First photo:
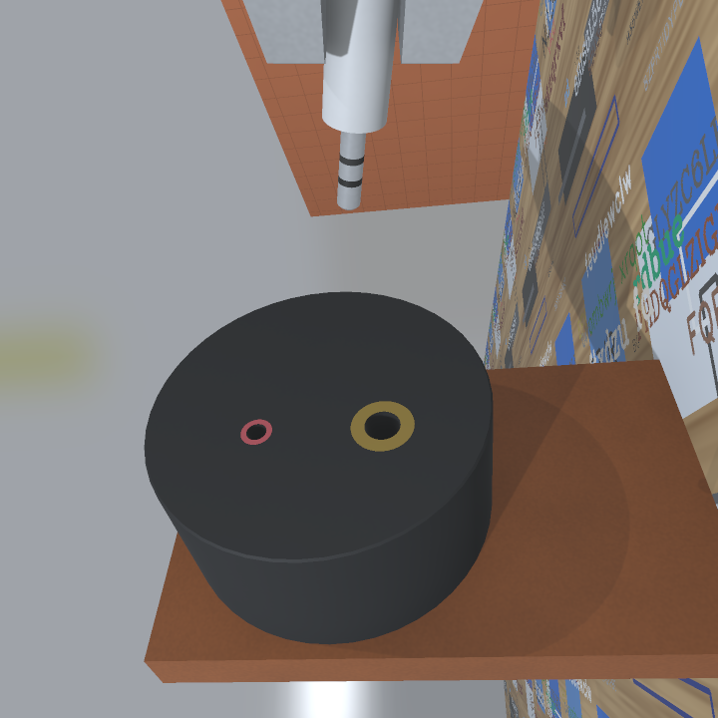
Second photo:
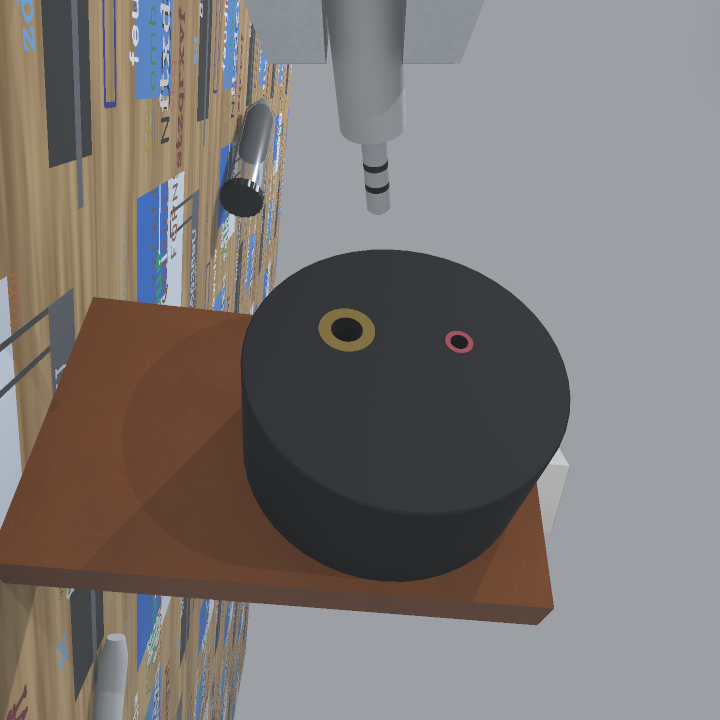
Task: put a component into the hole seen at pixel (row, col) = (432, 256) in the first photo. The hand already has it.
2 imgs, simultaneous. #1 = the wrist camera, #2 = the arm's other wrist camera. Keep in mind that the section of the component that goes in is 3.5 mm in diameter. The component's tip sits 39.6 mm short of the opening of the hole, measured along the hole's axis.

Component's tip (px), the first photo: (348, 205)
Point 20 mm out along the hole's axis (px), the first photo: (227, 355)
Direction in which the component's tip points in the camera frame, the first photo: [-0.08, 0.70, 0.71]
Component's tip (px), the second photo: (378, 209)
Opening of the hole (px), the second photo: (459, 341)
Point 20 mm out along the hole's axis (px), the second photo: (484, 272)
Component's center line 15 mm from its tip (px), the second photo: (372, 119)
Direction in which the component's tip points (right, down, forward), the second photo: [0.08, 0.63, 0.77]
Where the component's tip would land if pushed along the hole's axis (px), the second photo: (350, 370)
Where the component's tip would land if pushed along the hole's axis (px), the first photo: (377, 383)
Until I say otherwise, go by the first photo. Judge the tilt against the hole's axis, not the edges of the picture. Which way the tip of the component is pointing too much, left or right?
It points too much to the left.
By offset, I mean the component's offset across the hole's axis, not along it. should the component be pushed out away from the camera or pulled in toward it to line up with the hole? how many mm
pulled in toward the camera, 4.0 mm
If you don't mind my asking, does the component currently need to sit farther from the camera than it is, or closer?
closer
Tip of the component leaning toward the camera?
No
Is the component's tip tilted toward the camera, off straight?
No.
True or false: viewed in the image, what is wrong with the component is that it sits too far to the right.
True
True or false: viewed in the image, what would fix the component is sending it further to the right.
False
